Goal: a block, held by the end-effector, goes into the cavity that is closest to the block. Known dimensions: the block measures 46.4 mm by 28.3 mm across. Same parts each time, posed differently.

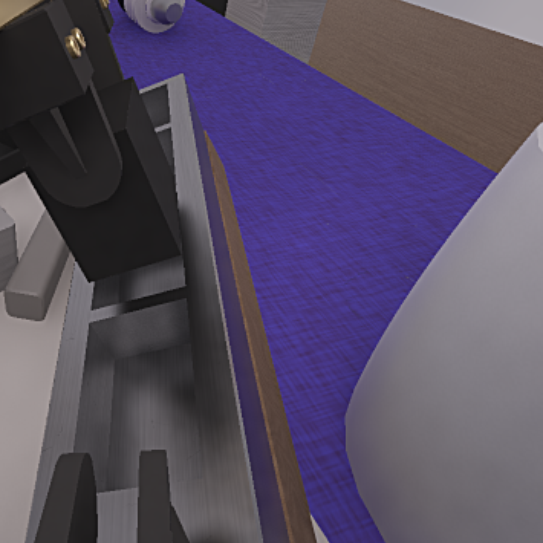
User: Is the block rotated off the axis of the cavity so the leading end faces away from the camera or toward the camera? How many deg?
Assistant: Toward, 5°
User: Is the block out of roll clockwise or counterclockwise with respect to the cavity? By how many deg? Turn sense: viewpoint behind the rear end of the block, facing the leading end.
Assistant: Counterclockwise, 1°

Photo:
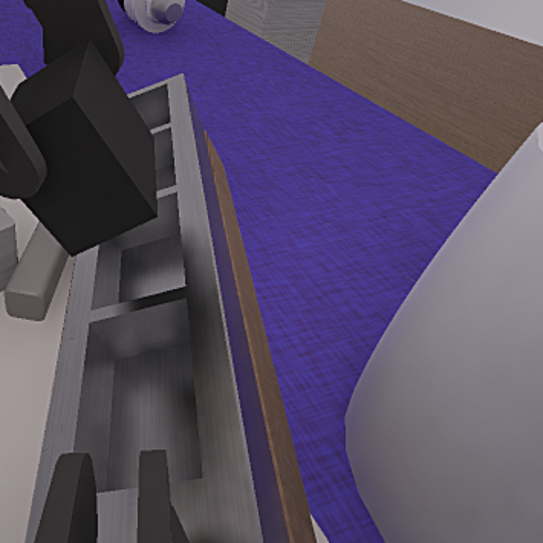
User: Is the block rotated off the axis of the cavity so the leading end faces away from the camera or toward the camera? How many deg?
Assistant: Toward, 3°
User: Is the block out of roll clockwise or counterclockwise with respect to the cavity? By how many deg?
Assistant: Counterclockwise, 1°
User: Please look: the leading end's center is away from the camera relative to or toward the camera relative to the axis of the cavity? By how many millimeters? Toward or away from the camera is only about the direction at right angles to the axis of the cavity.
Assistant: Away, 3 mm
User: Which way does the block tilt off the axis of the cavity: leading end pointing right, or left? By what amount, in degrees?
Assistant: Right, 9°

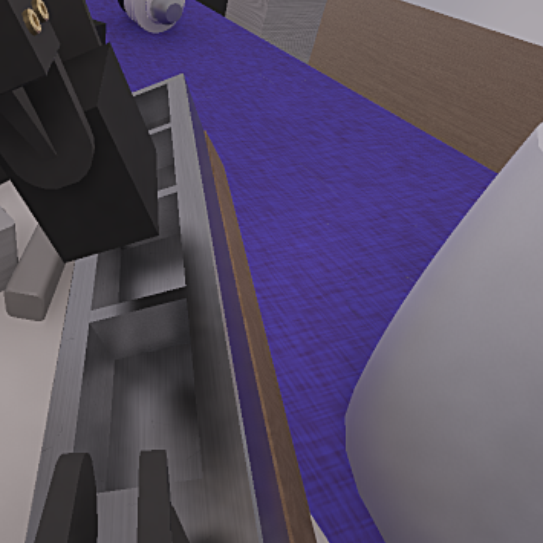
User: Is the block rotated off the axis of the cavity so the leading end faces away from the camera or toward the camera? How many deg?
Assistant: 0°
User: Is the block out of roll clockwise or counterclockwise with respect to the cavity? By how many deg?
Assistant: 0°
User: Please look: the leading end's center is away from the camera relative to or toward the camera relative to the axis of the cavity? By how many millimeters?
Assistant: 0 mm
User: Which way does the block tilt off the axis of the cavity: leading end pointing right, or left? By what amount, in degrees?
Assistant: 0°

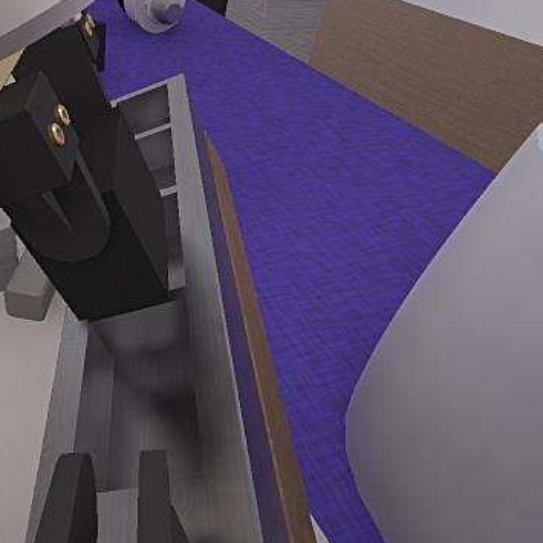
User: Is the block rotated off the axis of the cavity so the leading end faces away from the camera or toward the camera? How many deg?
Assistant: Away, 1°
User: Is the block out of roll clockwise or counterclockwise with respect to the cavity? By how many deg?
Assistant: 0°
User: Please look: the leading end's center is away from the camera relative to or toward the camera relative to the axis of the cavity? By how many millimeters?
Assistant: Toward, 3 mm
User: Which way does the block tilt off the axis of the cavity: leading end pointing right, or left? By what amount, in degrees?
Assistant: Right, 1°

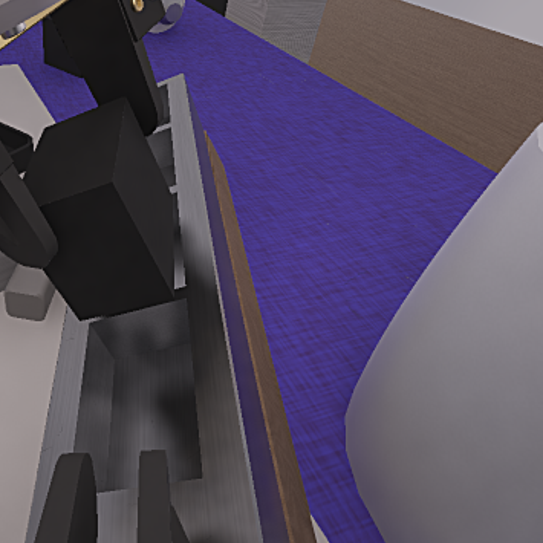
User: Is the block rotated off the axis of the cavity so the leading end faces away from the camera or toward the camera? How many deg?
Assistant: 0°
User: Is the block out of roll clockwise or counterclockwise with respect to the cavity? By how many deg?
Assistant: Clockwise, 2°
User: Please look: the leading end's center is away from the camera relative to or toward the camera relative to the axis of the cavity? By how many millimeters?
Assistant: Toward, 9 mm
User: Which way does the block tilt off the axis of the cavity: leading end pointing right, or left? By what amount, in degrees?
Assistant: Right, 1°

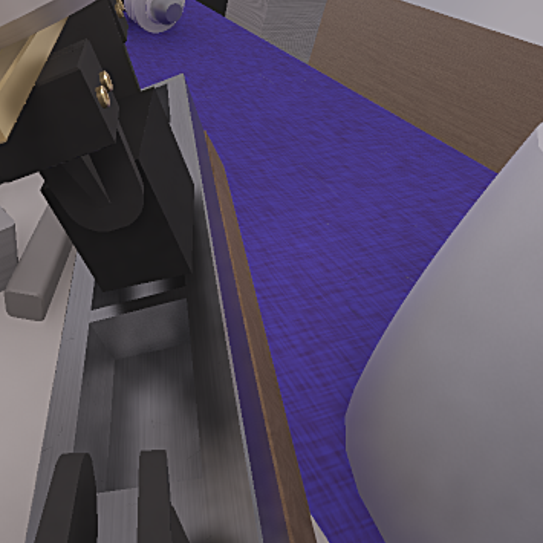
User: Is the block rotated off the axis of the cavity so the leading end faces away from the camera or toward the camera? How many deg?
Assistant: Toward, 2°
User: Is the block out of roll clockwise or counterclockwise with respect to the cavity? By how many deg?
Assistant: Clockwise, 5°
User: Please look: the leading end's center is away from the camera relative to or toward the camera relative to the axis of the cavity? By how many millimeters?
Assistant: Away, 1 mm
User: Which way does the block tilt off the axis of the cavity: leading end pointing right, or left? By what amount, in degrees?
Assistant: 0°

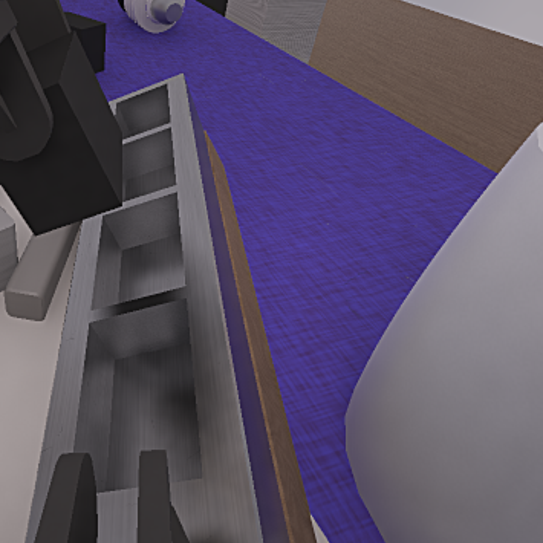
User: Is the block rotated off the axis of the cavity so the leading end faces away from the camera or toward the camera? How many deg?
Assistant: 0°
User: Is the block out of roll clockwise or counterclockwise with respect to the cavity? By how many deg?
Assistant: Counterclockwise, 2°
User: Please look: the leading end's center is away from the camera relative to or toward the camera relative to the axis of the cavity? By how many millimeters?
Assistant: Away, 14 mm
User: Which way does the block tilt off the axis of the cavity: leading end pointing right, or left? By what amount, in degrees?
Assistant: 0°

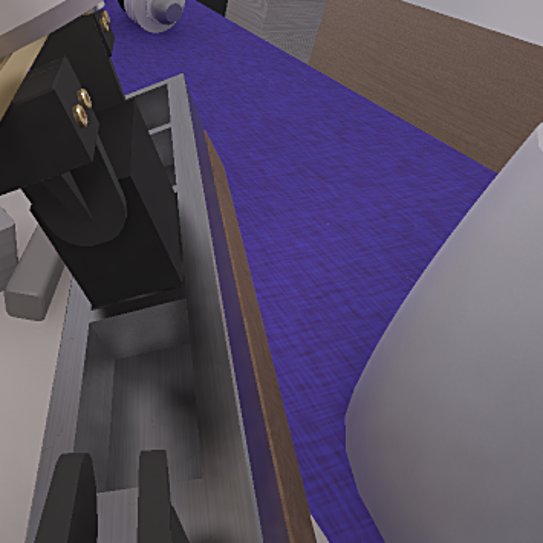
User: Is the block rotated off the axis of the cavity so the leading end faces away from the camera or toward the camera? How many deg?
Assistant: 0°
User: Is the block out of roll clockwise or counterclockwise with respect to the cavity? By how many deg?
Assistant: 0°
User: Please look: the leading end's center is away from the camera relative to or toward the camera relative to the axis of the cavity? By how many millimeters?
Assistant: 0 mm
